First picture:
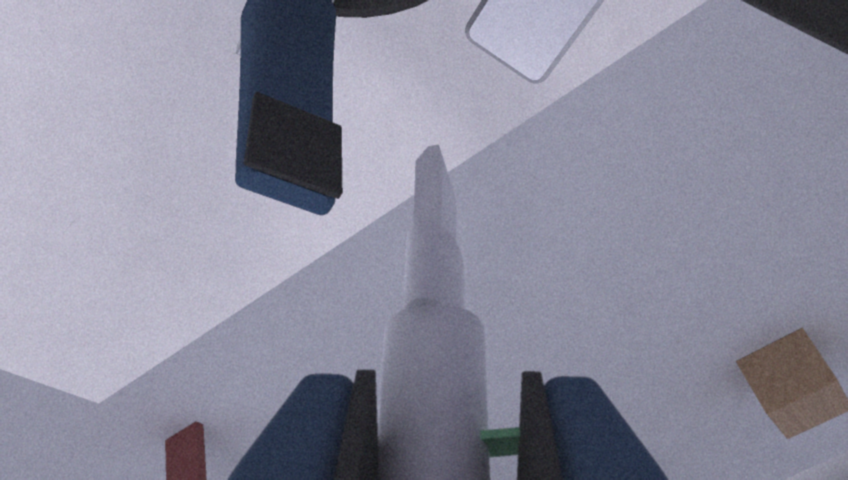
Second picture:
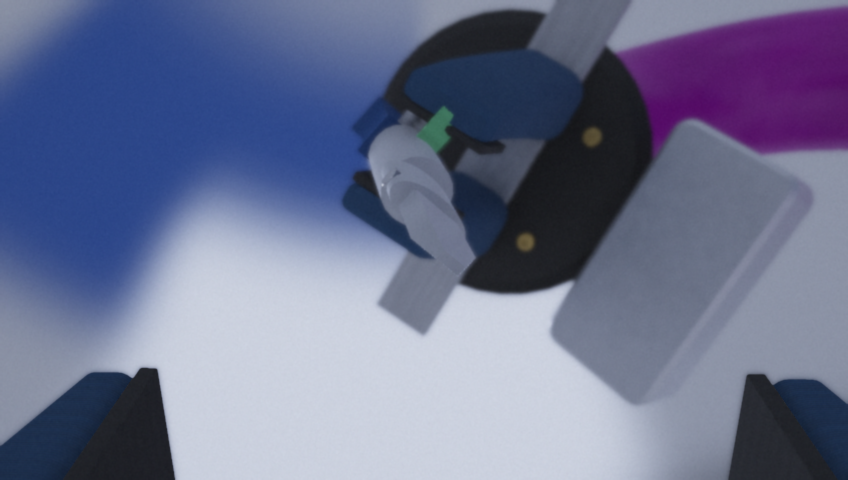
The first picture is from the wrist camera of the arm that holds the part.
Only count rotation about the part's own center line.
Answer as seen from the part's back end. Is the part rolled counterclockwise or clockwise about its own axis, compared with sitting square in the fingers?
Counterclockwise
